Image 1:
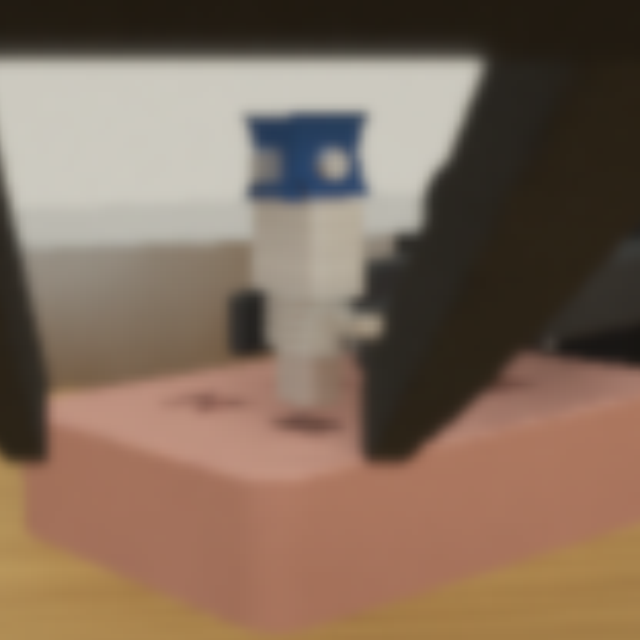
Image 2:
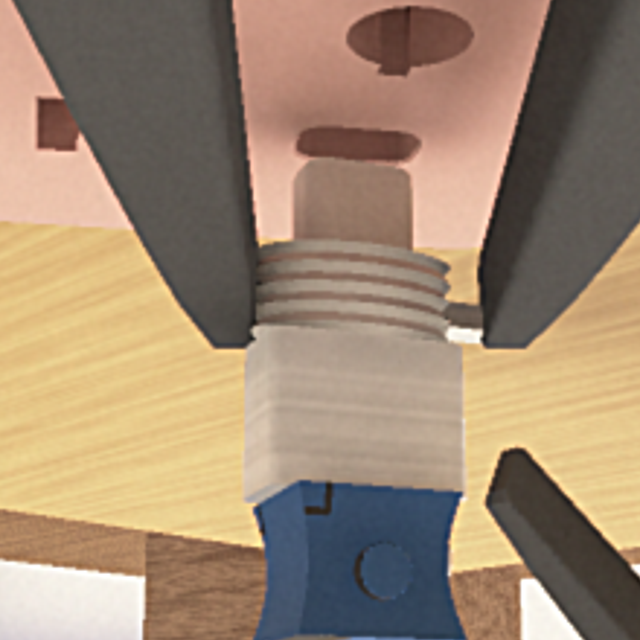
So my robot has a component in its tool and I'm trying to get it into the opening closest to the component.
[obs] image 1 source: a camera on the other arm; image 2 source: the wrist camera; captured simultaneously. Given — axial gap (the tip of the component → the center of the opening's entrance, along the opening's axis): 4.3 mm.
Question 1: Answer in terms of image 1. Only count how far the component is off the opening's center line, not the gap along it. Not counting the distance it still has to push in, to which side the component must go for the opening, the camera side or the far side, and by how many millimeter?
To the camera side, 1.6 mm.
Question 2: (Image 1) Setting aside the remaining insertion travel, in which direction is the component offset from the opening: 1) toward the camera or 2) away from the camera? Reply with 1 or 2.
2
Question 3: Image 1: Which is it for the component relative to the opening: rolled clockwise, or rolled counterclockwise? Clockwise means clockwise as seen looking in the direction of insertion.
clockwise
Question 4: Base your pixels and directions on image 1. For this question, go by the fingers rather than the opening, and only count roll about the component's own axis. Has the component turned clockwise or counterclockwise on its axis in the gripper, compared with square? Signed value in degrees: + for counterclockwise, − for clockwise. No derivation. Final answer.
-20
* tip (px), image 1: (308, 400)
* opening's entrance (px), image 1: (306, 424)
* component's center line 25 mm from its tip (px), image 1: (307, 267)
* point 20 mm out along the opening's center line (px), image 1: (304, 318)
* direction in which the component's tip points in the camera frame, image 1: [0.04, 0.98, 0.21]
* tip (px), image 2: (352, 175)
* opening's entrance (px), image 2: (356, 147)
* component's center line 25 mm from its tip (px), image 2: (353, 385)
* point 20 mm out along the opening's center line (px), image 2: (358, 309)
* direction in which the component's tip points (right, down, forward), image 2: [0.00, -0.95, 0.32]
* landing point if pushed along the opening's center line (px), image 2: (352, 141)
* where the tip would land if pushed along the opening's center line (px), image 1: (309, 422)
